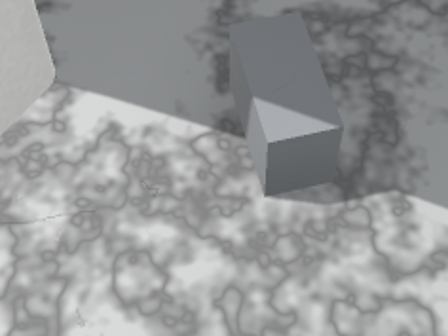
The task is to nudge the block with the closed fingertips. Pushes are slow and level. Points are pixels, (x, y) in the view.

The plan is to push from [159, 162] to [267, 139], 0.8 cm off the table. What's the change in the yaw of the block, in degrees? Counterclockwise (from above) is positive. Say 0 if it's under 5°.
36
